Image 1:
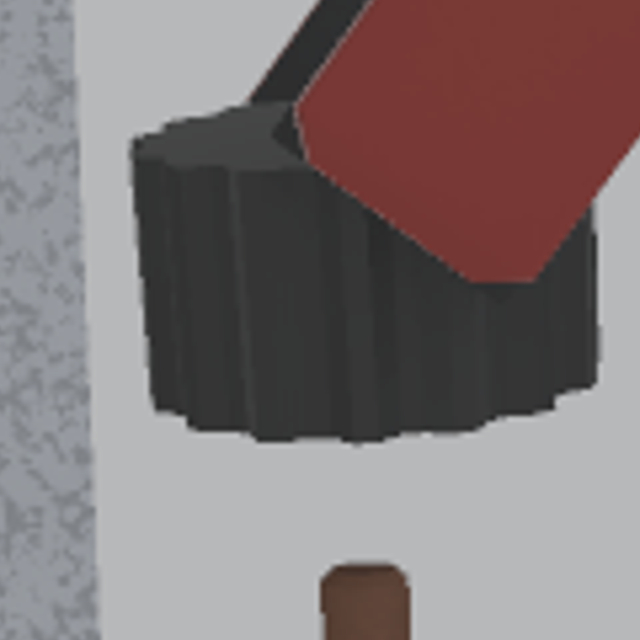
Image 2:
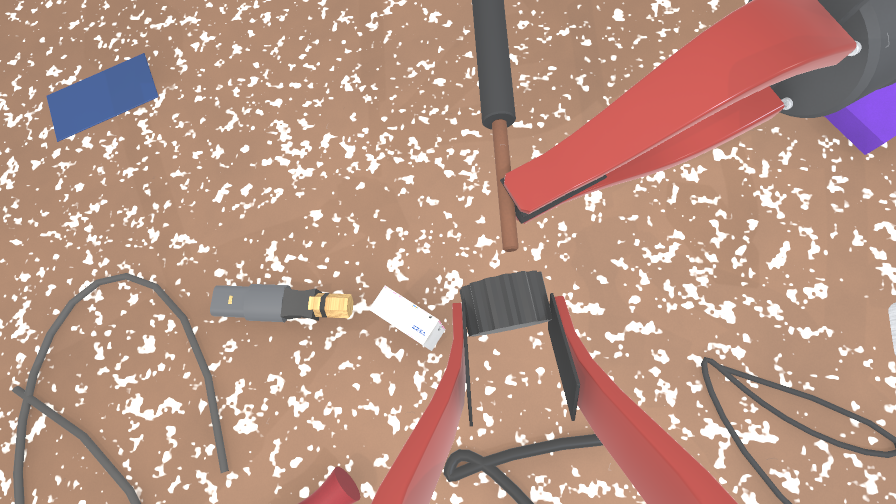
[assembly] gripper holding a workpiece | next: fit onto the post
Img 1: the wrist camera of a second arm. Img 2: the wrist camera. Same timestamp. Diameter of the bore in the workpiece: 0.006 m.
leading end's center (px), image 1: (372, 379)
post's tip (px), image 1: (363, 568)
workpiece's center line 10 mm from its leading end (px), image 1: (363, 228)
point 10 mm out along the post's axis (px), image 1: (357, 414)
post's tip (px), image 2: (510, 250)
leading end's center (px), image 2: (500, 281)
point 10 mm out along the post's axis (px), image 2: (513, 277)
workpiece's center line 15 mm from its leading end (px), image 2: (509, 323)
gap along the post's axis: 11.6 mm
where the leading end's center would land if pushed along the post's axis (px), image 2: (497, 250)
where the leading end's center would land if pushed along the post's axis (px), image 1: (379, 552)

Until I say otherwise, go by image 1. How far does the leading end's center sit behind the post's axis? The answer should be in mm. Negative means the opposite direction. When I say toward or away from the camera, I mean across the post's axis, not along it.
5.1

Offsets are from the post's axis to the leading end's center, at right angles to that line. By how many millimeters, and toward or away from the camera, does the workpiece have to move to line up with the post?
5.1 mm toward the camera.

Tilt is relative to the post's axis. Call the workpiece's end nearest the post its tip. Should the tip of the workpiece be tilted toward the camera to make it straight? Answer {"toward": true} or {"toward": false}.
{"toward": true}

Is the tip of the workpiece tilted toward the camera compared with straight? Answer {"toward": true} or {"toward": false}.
{"toward": false}

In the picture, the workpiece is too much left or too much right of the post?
Too much right

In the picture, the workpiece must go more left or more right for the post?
More left
